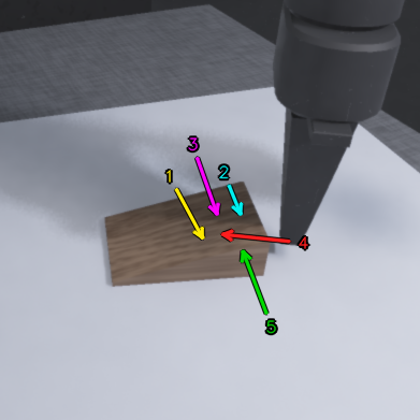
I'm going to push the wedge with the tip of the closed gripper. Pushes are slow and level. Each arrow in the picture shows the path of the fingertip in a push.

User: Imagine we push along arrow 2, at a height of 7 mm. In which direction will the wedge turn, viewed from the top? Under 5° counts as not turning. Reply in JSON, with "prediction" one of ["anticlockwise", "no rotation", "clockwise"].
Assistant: {"prediction": "clockwise"}
